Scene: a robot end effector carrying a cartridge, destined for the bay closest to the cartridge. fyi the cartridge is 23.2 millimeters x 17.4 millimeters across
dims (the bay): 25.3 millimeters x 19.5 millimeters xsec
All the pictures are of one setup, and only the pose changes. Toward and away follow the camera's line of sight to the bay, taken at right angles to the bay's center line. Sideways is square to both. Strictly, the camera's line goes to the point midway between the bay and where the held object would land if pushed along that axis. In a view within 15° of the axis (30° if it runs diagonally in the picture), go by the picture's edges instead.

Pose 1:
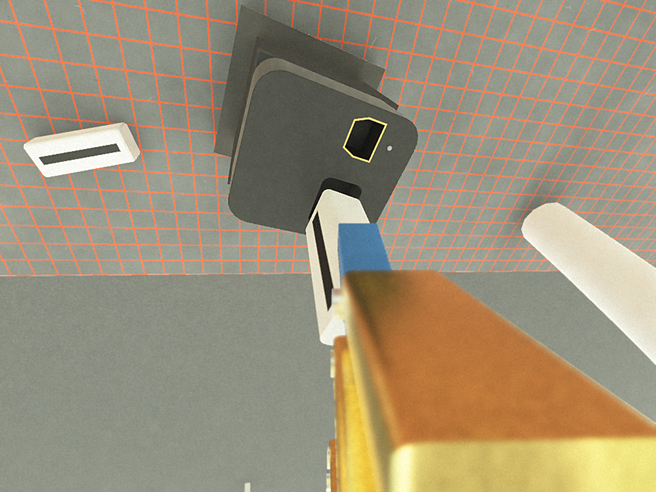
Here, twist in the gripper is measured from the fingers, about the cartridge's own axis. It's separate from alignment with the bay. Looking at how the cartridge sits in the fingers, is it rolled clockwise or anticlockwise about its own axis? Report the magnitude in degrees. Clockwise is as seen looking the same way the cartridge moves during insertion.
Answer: 23° clockwise
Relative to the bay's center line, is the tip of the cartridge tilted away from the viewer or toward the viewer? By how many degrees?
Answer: 2° away
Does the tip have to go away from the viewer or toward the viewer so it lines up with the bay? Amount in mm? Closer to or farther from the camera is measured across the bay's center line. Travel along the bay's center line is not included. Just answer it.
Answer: 2.3 mm away

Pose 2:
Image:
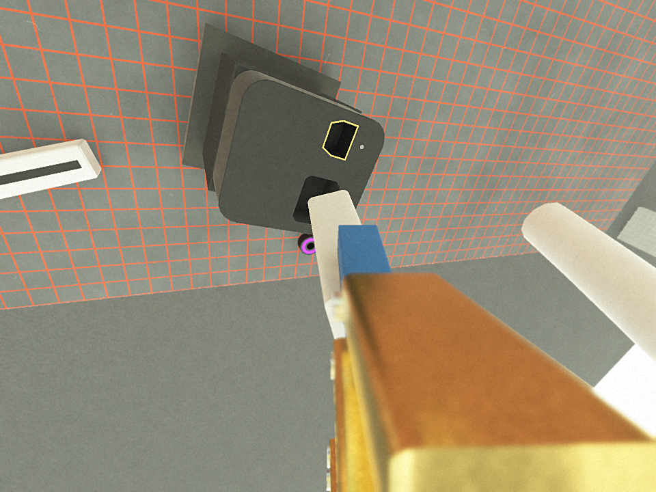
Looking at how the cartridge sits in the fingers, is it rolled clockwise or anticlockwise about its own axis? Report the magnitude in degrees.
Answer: 12° anticlockwise
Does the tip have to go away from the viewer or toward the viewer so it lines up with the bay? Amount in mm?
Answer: 5.8 mm away
